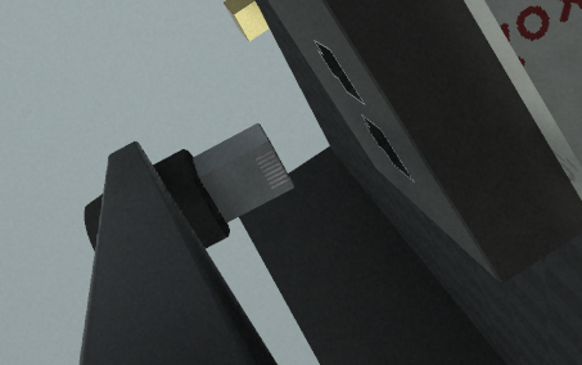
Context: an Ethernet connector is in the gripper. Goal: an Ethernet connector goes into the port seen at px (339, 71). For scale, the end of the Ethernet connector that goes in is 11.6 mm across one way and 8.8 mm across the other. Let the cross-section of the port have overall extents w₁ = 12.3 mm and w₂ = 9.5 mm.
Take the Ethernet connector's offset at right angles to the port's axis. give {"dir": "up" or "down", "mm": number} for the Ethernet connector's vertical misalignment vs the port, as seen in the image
{"dir": "down", "mm": 6.2}
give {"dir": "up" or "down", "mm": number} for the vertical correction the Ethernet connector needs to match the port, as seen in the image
{"dir": "up", "mm": 6.2}
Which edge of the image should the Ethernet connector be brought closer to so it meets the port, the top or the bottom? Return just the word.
top
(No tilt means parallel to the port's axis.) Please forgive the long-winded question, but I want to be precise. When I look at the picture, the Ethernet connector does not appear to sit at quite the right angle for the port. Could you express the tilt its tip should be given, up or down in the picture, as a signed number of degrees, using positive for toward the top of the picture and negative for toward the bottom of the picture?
+5°
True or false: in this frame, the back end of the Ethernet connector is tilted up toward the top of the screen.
True
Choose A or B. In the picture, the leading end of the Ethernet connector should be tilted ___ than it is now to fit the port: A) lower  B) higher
B
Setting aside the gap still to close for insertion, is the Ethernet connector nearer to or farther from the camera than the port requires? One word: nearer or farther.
farther
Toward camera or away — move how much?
2.6 mm toward the camera.
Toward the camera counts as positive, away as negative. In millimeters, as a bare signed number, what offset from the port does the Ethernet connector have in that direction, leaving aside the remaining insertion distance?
-2.6
